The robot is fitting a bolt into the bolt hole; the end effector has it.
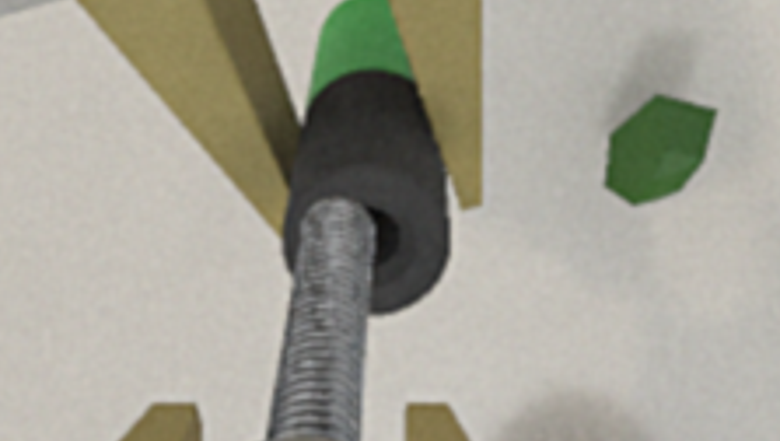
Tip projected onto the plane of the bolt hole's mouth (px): (344, 166)
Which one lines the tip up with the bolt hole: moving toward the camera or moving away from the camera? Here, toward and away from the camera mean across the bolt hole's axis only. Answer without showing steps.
Away
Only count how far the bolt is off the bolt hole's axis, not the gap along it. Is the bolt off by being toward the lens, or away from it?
Toward the lens, 7.7 mm.
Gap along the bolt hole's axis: 12.4 mm
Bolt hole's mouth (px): (366, 244)
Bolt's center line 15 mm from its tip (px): (326, 326)
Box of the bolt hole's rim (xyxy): [331, 213, 401, 275]
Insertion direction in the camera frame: [-0.02, -0.33, 0.94]
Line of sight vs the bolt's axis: 27 degrees
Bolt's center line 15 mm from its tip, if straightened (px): (327, 325)
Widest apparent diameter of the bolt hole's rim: 69 px
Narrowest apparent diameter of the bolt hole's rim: 62 px
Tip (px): (337, 229)
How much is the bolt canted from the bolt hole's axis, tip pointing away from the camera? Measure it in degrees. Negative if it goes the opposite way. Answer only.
0
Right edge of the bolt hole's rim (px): (401, 247)
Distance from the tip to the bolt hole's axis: 8.2 mm
